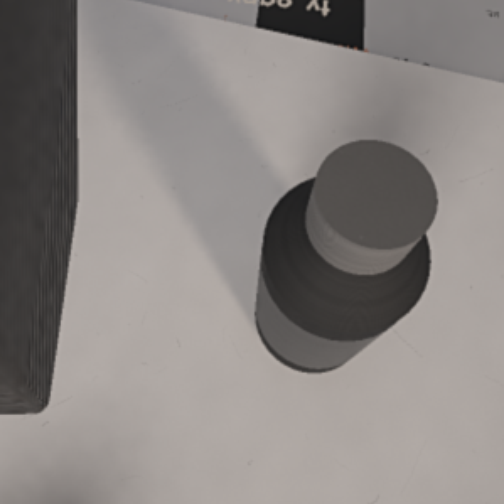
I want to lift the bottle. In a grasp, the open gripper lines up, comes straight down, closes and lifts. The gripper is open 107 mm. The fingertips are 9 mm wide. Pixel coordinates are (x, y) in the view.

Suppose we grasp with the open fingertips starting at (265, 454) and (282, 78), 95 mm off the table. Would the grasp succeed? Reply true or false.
false
